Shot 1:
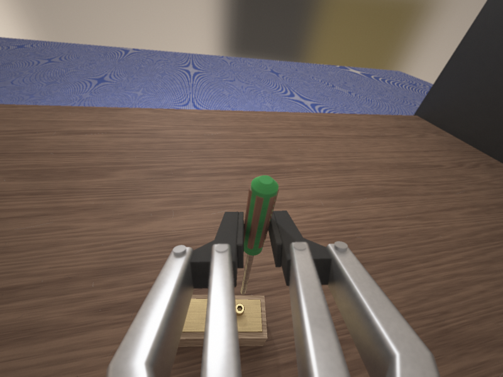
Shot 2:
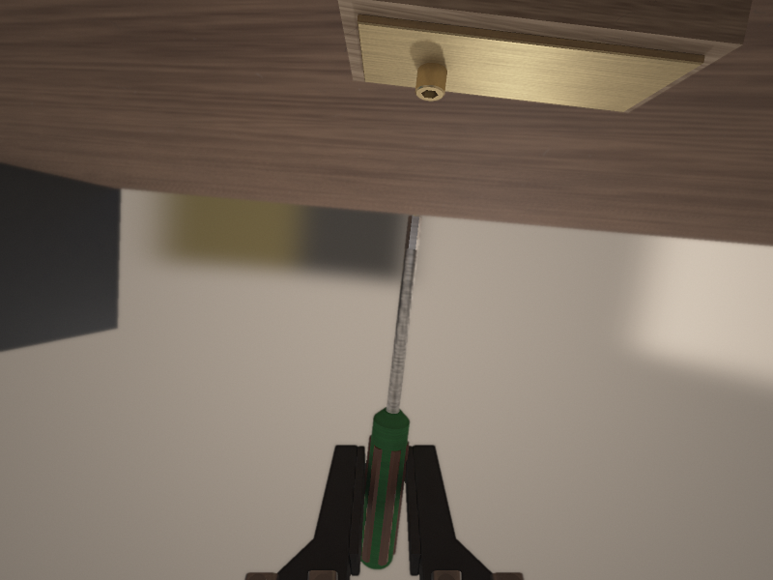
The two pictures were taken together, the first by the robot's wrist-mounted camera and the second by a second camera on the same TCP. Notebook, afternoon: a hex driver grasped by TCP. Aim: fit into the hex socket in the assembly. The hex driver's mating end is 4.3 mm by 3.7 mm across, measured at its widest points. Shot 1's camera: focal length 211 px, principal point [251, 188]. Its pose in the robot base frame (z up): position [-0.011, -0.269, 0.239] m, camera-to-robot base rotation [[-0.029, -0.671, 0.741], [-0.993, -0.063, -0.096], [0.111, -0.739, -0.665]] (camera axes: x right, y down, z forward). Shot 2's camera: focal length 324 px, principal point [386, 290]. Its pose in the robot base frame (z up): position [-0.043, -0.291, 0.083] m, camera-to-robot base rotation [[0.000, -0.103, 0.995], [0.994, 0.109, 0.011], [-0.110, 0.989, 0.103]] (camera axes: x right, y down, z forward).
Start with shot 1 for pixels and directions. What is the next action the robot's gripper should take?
It's lined up and straight, so push it straight in.
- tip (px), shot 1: [243, 292]
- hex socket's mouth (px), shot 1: [239, 308]
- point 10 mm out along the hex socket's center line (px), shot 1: [240, 304]
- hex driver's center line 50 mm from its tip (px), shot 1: [249, 259]
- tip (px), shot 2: [415, 215]
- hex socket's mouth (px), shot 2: [429, 94]
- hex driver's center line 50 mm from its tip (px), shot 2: [396, 376]
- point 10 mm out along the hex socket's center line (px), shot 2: [425, 130]
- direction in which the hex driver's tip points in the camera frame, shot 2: [0.11, -0.99, -0.10]
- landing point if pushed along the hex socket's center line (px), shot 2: [429, 94]
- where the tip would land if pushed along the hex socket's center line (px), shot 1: [239, 308]
